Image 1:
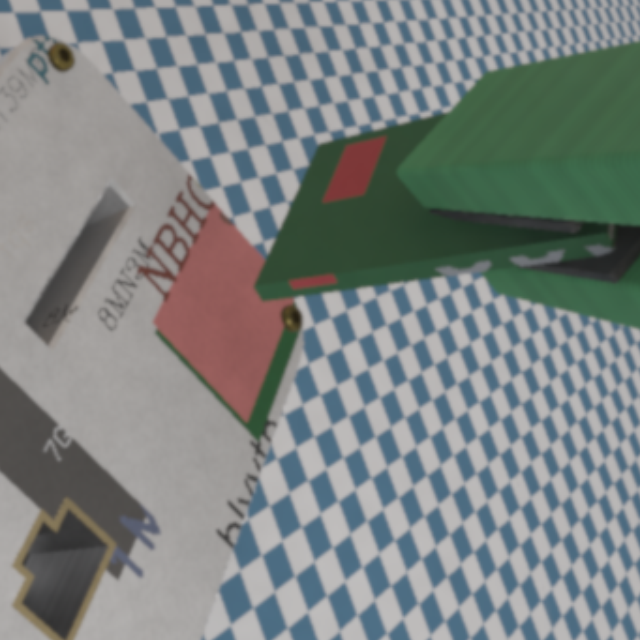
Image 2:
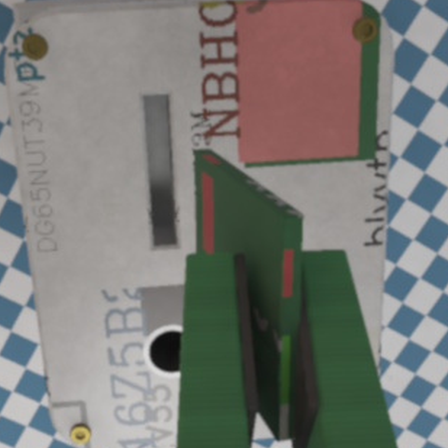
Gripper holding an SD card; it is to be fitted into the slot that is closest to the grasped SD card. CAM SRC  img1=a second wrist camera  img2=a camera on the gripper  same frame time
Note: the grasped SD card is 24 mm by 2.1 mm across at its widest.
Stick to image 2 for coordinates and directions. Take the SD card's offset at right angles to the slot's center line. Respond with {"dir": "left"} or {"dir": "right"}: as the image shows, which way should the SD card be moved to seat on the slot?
{"dir": "left"}
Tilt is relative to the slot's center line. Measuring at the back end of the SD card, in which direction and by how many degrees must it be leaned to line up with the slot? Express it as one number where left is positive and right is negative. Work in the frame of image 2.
+10.2°
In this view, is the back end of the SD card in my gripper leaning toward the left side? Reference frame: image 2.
No
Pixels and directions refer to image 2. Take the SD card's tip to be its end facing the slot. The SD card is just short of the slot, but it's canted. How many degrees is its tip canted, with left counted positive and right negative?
+10.2°
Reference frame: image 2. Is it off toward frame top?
No
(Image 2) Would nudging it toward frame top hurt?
No
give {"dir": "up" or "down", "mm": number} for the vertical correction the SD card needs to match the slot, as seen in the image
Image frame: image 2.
{"dir": "up", "mm": 1.5}
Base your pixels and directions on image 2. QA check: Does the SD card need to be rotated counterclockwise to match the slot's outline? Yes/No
Yes
